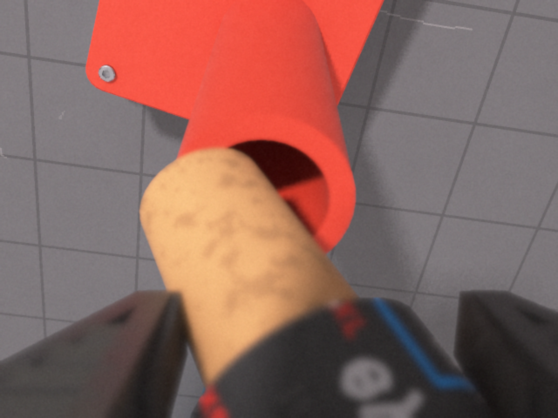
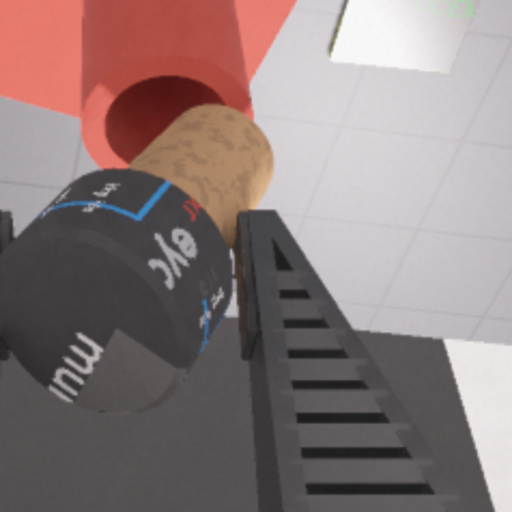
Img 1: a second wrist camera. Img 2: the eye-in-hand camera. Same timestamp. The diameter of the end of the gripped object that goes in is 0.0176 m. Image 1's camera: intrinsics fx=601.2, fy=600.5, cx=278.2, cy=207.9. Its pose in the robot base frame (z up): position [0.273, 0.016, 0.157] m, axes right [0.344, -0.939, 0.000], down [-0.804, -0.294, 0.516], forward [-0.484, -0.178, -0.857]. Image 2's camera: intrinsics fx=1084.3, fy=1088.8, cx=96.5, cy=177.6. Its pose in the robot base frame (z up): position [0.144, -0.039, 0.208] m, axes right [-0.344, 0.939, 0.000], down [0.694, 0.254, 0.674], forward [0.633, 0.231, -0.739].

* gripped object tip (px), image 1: (203, 201)
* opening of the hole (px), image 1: (262, 201)
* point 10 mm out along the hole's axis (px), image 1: (260, 243)
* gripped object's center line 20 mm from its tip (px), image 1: (270, 319)
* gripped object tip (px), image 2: (219, 157)
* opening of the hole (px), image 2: (167, 126)
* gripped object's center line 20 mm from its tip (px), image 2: (165, 224)
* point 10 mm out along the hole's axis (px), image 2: (170, 173)
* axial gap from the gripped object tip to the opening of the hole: 4.0 mm
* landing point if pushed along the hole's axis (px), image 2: (217, 138)
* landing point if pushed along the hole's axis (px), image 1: (206, 185)
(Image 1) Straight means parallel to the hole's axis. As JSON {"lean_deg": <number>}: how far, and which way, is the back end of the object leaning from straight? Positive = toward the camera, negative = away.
{"lean_deg": -9}
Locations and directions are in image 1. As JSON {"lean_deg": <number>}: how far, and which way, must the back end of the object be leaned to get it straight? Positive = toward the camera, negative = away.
{"lean_deg": 9}
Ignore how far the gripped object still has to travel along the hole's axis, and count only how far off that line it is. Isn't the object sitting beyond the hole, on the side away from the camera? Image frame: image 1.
No
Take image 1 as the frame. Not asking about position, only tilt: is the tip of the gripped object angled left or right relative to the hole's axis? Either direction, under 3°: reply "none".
left
